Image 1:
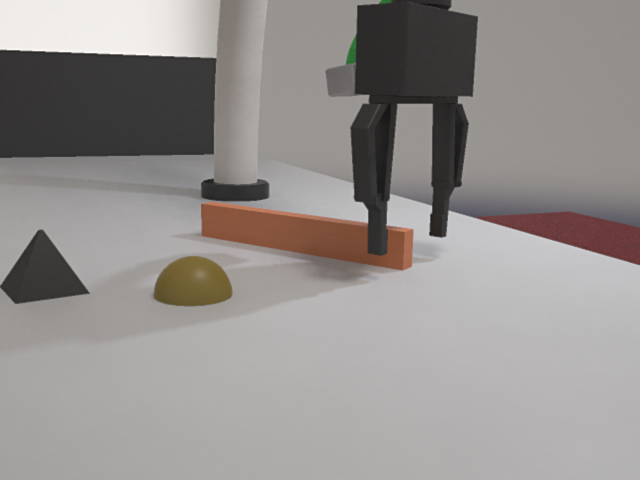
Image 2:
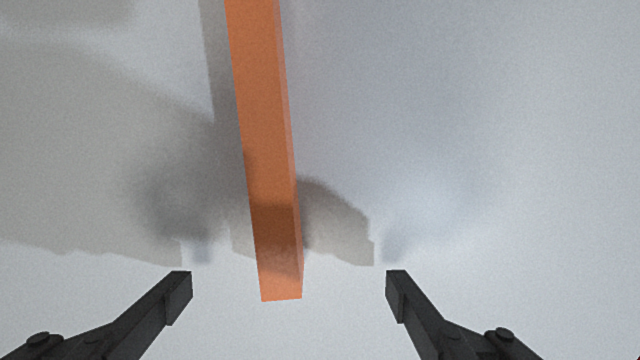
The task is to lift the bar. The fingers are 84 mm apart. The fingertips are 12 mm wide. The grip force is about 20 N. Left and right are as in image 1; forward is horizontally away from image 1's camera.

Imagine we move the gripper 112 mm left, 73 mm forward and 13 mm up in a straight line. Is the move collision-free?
Yes.
